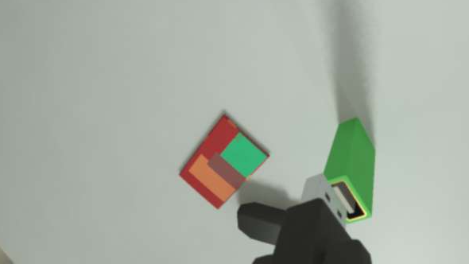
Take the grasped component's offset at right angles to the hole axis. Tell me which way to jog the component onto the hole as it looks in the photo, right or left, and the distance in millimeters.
Right, 5.0 millimeters
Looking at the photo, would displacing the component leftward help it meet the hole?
No
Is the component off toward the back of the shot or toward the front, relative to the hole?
Toward the front
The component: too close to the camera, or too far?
Too close
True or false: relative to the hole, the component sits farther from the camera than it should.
False
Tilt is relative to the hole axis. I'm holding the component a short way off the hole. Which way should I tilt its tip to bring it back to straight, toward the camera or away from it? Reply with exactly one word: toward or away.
toward
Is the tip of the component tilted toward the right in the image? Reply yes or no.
no
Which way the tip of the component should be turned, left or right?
It should be turned to the right.
